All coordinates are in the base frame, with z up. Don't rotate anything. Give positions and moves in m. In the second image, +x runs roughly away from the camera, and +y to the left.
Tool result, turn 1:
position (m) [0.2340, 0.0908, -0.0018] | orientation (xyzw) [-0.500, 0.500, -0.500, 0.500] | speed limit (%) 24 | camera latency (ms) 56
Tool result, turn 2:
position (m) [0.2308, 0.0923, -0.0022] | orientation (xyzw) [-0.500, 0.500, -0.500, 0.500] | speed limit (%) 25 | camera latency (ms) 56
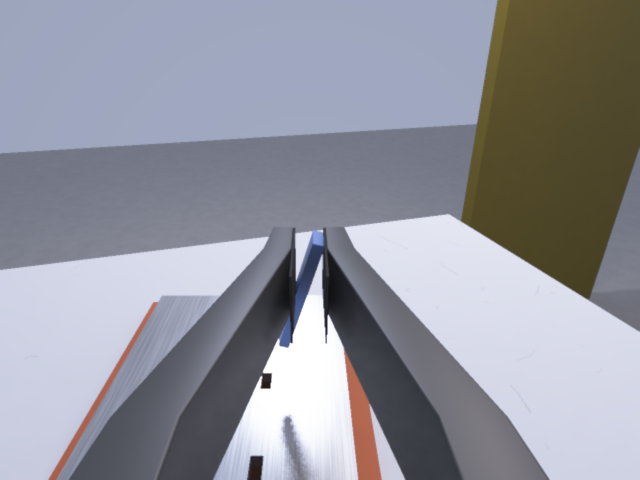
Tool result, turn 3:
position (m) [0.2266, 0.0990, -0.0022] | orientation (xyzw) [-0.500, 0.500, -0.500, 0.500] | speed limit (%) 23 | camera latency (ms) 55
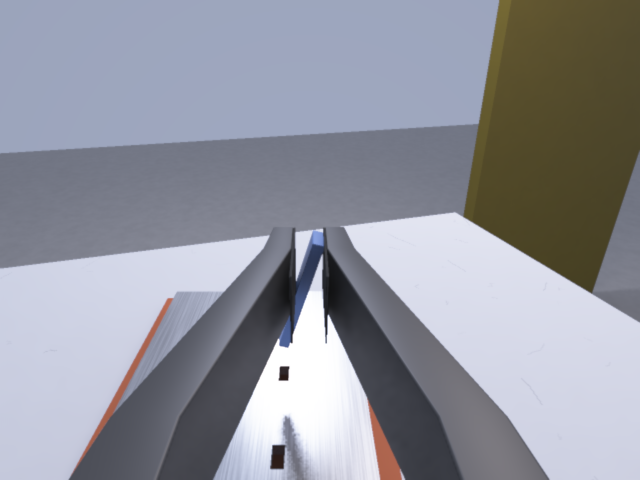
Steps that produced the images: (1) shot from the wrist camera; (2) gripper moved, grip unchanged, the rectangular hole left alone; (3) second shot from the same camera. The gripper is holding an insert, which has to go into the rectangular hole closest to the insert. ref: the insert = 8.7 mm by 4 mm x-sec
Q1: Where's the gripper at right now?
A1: [0.2266, 0.0990, -0.0022]

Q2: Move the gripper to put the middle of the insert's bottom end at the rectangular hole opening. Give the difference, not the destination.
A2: [0.0021, 0.0006, -0.0183]
